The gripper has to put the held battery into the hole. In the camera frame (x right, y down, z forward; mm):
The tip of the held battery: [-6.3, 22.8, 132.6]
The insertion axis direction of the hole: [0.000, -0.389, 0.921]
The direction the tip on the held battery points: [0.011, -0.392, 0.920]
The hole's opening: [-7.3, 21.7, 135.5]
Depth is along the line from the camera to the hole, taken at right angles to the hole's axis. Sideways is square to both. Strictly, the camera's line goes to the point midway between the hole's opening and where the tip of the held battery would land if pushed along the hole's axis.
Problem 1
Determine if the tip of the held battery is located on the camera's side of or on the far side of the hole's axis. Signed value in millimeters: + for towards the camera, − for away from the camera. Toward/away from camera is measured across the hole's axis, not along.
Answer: 0.2

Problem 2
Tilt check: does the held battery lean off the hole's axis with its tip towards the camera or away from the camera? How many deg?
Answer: 0°

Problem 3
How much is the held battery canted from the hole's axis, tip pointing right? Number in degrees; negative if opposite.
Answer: 1

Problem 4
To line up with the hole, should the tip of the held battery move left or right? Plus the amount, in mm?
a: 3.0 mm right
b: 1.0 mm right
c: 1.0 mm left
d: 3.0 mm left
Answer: c
